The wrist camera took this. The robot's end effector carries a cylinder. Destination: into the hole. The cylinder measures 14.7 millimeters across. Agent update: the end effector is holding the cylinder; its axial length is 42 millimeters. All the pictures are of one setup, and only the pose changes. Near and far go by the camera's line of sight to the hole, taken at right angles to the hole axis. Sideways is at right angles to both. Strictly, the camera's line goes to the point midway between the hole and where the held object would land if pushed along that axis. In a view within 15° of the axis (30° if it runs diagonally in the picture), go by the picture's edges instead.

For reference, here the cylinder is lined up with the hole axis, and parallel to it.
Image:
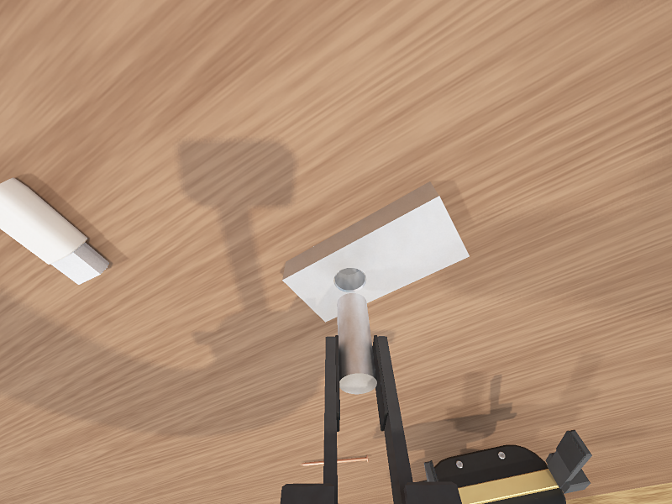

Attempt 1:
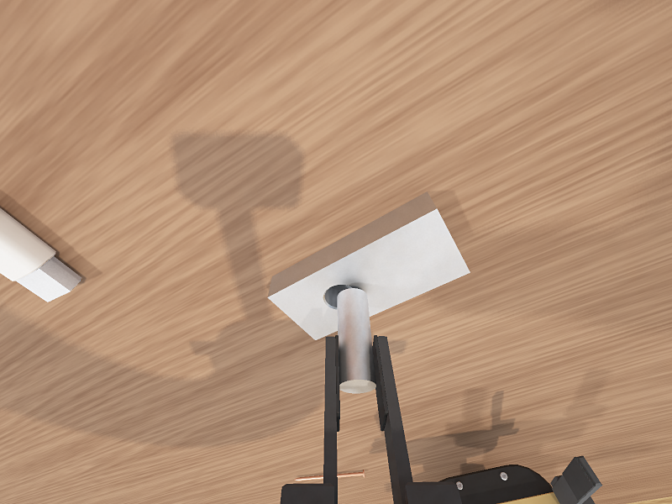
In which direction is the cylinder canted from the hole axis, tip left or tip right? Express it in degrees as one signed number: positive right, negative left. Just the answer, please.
+1
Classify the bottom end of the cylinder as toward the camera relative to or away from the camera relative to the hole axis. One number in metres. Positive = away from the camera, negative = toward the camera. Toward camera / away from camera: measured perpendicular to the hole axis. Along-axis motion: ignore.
-0.0026
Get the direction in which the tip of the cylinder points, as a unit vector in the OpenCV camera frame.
[-0.01, -0.73, 0.69]
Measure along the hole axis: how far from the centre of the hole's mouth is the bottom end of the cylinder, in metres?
0.0028 m

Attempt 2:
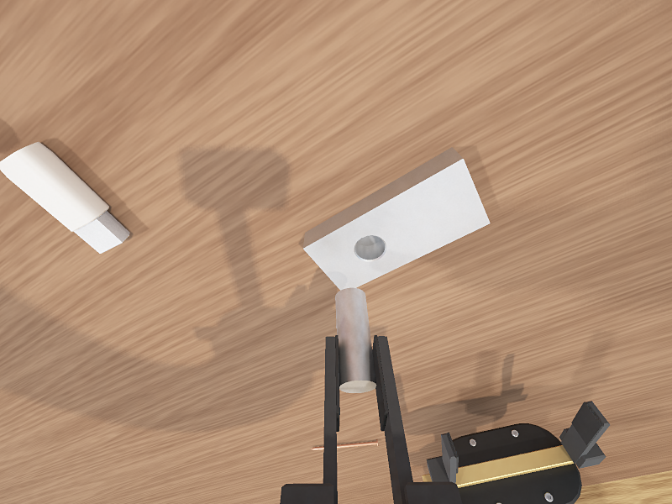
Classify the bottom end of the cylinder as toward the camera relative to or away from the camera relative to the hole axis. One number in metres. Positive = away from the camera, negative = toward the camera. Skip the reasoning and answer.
+0.0062
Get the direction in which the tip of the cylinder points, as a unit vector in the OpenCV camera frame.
[-0.04, -0.74, 0.67]
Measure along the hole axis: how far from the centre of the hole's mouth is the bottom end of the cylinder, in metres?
0.0282 m

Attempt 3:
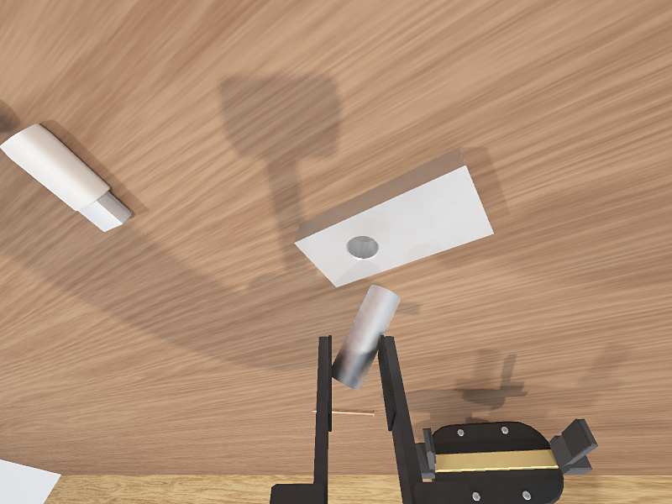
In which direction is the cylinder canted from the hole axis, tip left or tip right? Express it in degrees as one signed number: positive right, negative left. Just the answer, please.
+23
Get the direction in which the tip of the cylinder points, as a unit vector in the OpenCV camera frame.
[0.46, -0.84, 0.29]
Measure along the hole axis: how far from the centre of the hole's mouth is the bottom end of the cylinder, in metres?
0.0282 m

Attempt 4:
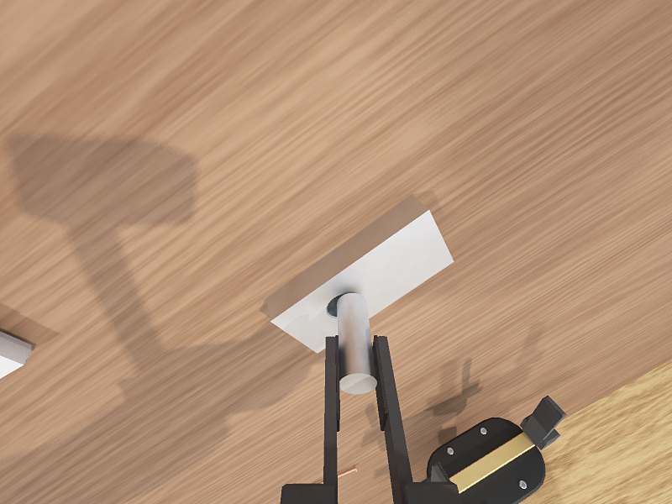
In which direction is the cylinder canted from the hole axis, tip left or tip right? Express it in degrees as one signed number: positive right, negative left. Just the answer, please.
+15
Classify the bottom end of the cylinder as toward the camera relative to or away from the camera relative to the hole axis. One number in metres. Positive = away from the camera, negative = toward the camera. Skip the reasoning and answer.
-0.0023
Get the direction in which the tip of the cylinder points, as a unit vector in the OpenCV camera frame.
[-0.01, -0.60, 0.80]
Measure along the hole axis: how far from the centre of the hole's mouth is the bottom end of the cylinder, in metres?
0.0028 m

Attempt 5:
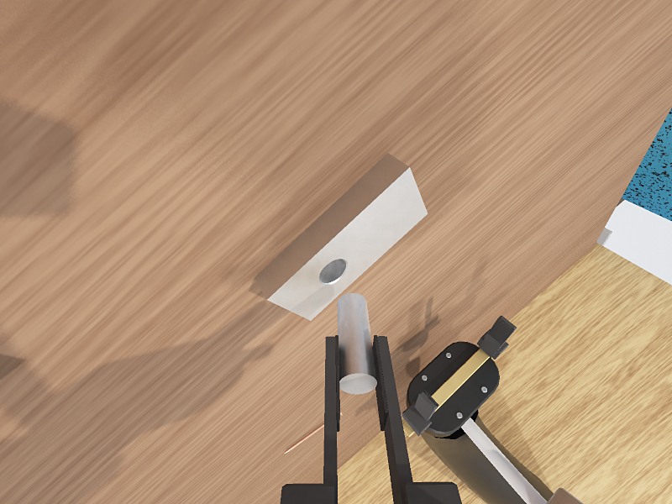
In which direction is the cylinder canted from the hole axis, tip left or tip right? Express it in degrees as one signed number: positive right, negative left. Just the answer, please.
+24
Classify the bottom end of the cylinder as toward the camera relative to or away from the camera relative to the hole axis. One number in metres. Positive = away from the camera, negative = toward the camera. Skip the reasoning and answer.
+0.0057
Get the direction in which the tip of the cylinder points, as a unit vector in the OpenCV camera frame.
[-0.01, -0.60, 0.80]
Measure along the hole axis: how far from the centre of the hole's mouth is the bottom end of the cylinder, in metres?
0.0176 m

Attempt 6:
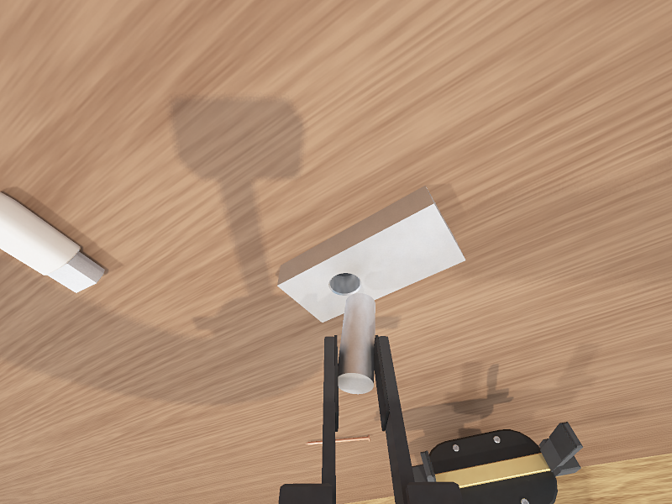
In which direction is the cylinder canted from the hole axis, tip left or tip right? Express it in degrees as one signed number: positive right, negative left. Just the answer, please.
+7
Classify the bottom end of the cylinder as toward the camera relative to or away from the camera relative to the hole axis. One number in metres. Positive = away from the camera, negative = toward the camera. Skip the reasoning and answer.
-0.0021
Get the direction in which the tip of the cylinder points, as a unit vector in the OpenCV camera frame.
[0.12, -0.59, 0.80]
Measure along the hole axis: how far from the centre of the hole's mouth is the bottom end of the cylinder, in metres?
0.0154 m
